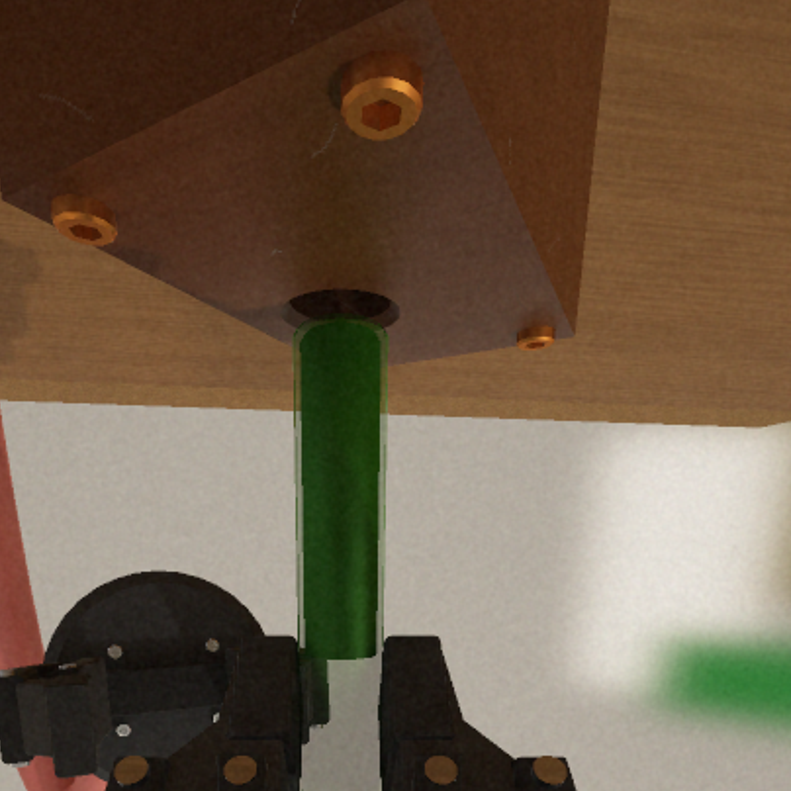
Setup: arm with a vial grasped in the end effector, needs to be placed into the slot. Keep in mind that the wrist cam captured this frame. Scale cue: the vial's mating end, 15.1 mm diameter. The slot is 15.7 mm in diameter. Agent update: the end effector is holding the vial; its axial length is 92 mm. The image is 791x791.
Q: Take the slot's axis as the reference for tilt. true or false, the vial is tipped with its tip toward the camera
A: false
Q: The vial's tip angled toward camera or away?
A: away
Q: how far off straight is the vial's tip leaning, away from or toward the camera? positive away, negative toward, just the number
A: +4°
